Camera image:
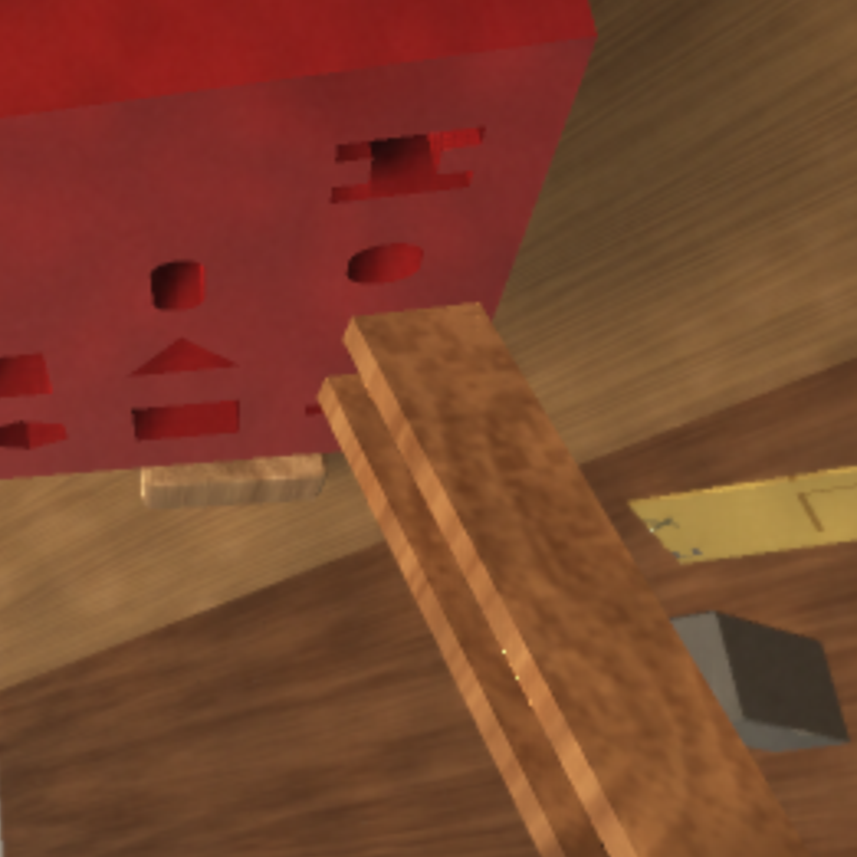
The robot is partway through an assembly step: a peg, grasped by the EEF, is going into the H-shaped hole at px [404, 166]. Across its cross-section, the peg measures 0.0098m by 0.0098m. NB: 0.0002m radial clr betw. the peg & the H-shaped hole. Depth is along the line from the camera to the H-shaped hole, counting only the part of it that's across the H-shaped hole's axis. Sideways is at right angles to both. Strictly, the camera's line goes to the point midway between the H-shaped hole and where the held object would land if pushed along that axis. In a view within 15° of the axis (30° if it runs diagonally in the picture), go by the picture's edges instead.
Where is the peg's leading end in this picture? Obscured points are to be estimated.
(396, 351)
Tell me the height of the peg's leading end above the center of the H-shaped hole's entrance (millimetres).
12 mm
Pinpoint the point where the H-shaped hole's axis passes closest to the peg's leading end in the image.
(435, 314)
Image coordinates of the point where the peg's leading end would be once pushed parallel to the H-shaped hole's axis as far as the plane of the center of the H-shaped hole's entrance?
(368, 209)
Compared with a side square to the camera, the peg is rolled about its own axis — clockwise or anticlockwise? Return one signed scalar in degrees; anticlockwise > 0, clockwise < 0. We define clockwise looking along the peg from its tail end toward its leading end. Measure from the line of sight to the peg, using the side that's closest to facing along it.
-32
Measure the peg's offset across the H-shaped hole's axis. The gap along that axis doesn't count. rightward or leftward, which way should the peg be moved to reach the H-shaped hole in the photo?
rightward
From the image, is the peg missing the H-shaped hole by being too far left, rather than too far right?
Yes
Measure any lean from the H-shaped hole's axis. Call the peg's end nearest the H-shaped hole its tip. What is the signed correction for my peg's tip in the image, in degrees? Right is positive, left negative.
14°
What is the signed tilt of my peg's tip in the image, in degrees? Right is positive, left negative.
-14°
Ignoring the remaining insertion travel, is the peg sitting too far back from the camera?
Yes.
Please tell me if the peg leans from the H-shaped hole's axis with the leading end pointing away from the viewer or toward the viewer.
Away
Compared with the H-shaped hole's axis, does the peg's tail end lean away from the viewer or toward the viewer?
Toward
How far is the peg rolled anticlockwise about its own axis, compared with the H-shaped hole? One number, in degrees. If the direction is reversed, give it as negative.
-17
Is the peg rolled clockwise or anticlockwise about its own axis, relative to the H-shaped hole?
Clockwise
